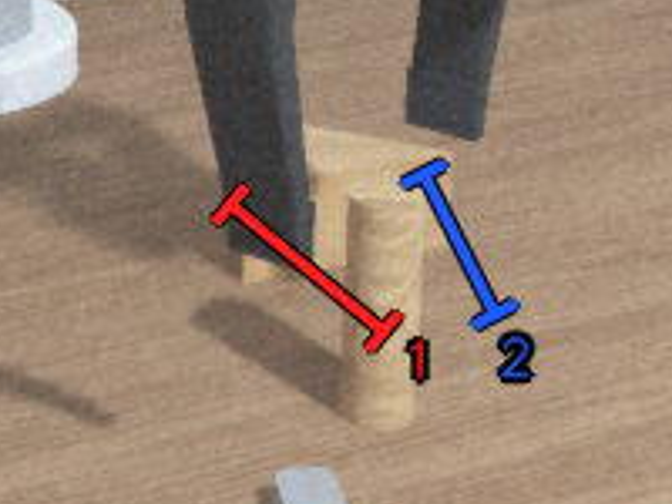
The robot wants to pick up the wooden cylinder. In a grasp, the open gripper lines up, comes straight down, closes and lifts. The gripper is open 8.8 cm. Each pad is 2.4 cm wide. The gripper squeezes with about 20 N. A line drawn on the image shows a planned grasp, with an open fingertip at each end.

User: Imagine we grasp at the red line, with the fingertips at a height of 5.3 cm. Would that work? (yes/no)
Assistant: no
